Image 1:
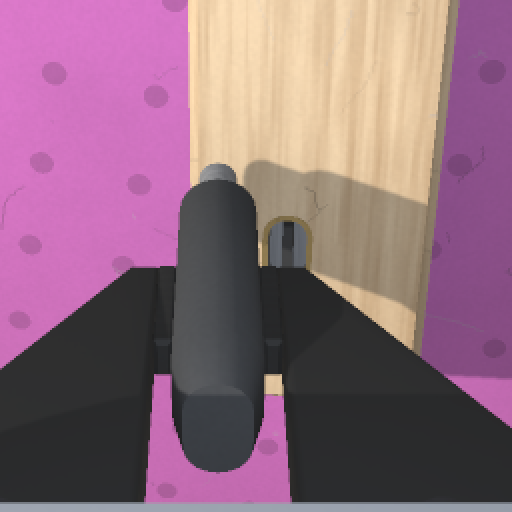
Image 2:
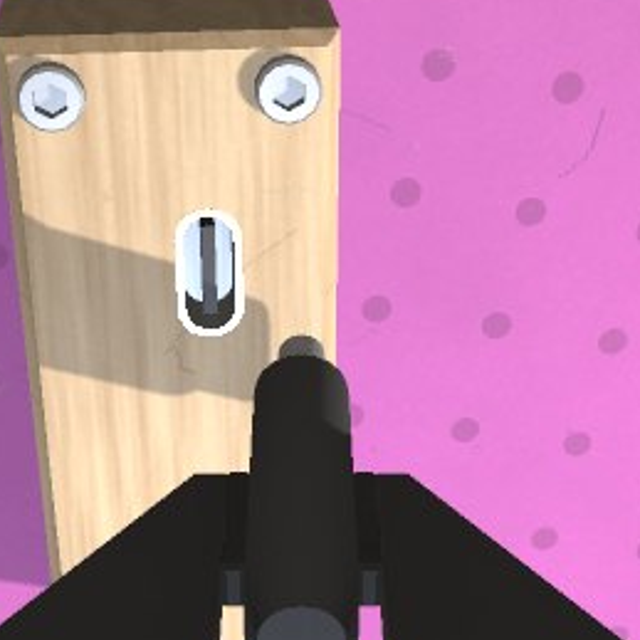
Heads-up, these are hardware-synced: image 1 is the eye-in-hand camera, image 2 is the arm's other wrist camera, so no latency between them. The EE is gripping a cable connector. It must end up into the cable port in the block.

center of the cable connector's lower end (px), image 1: (217, 204)
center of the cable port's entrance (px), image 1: (286, 260)
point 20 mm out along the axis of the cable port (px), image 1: (279, 343)
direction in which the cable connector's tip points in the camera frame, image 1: [0.00, -0.51, 0.86]
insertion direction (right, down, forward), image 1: [0.10, -0.50, 0.86]
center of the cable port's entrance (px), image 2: (209, 274)
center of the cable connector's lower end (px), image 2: (301, 386)
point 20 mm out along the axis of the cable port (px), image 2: (218, 364)
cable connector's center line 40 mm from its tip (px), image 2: (301, 618)
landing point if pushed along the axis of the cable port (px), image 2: (297, 364)
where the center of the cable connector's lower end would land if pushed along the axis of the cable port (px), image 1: (221, 186)
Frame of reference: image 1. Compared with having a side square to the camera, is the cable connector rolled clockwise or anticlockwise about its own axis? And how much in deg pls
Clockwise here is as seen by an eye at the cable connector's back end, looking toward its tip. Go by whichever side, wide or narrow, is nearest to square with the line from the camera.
0 deg
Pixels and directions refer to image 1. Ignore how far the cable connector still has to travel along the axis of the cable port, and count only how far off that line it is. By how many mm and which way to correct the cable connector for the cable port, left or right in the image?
10.6 mm right
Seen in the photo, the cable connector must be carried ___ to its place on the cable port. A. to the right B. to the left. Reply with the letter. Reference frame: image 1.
A
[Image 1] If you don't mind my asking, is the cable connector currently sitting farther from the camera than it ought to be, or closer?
closer
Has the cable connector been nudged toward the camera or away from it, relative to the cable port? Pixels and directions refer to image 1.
Toward it
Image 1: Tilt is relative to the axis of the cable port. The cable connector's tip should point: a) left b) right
b
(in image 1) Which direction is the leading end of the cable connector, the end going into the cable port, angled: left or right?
left
